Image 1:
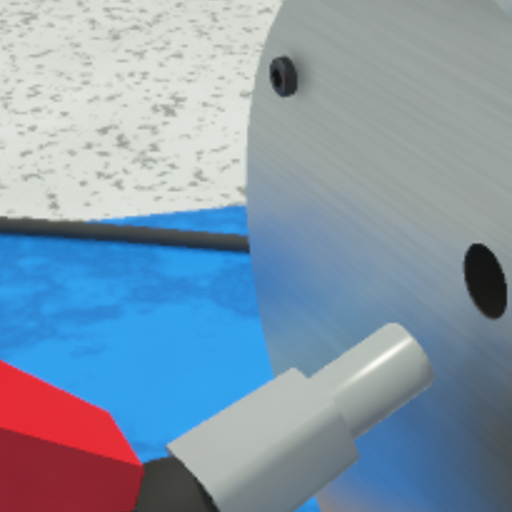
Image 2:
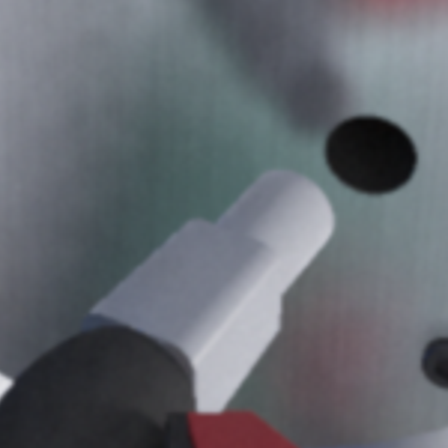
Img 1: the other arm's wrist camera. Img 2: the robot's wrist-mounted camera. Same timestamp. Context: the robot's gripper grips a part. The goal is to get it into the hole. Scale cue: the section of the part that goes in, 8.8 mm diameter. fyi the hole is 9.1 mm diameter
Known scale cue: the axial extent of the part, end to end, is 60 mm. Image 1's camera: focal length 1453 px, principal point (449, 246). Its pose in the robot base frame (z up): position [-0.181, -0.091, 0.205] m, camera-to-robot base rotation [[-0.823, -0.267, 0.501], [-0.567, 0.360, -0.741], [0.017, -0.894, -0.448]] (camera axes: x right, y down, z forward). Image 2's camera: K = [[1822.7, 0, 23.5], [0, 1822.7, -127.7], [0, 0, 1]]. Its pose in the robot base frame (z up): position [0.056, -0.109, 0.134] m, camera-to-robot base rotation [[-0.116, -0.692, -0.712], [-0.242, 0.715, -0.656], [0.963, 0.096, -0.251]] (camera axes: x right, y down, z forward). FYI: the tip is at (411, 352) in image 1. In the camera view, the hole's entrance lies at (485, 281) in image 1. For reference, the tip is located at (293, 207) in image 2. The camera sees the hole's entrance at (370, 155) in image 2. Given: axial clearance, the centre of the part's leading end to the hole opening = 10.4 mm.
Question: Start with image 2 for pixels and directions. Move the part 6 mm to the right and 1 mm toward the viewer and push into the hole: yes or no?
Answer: No. Tilt the part's back end 18 deg to the right and 6 deg toward the viewer, pivoting on its tip. Then make that move, and guide it straight in.
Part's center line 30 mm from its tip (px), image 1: (197, 504)
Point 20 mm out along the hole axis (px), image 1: (335, 324)
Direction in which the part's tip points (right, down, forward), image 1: [0.77, -0.53, 0.36]
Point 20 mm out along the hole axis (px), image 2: (348, 268)
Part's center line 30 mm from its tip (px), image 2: (132, 389)
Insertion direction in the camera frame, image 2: [0.27, -0.38, 0.88]
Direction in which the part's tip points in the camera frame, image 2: [0.57, -0.39, 0.73]
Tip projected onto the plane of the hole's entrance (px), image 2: (307, 151)
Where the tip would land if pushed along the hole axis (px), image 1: (486, 330)
